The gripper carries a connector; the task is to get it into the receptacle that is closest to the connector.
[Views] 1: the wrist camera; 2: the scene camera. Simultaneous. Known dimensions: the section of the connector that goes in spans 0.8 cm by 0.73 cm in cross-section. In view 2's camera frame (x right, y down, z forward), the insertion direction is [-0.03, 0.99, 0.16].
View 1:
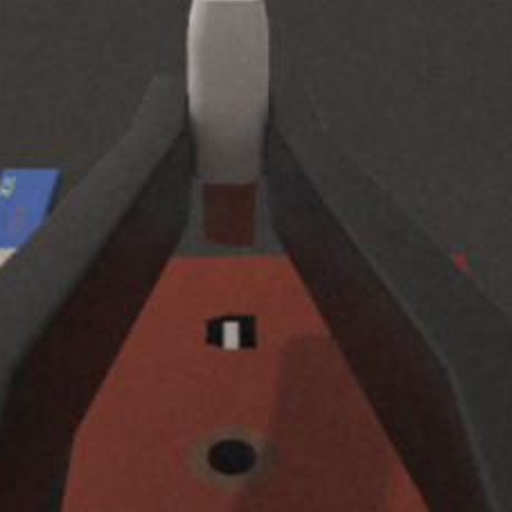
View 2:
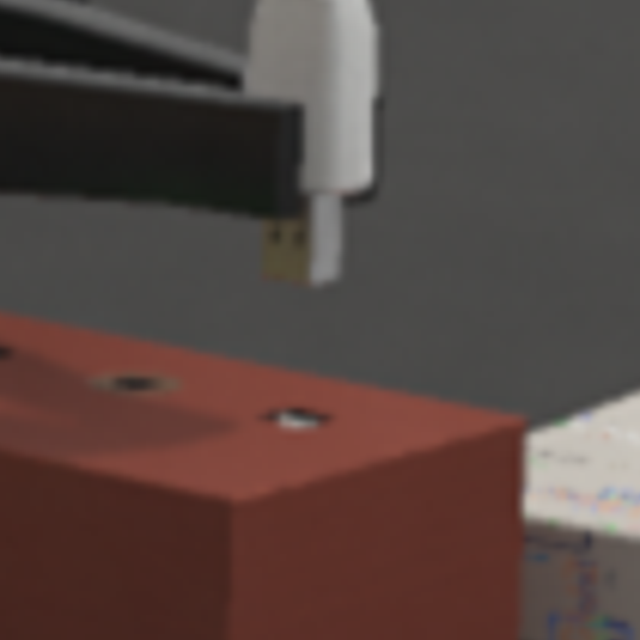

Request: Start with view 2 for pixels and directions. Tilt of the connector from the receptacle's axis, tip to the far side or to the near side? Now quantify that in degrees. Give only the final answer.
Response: 0.0 degrees
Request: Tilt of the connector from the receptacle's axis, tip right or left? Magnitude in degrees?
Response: 0.0 degrees
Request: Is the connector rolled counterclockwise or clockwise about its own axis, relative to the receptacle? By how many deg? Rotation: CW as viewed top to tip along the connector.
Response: 0.0 degrees
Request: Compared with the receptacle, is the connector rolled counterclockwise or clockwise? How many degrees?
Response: 0.0 degrees
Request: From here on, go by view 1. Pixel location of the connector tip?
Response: (229, 231)
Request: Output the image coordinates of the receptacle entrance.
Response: (231, 331)
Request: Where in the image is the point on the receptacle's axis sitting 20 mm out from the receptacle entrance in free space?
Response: (230, 220)
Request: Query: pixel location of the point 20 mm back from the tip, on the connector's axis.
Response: (228, 108)
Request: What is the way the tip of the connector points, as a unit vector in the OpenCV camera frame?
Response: [0.00, 0.89, 0.46]
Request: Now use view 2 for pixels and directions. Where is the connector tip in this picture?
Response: (303, 277)
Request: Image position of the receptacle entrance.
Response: (297, 417)
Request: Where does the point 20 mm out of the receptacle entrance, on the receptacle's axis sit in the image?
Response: (303, 262)
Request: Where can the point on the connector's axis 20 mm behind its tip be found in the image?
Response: (309, 121)
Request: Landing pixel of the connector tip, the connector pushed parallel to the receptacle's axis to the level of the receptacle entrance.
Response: (298, 417)
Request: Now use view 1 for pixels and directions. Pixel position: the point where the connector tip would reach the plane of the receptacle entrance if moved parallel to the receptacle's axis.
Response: (229, 331)
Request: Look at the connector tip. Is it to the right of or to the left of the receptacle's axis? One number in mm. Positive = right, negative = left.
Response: 0
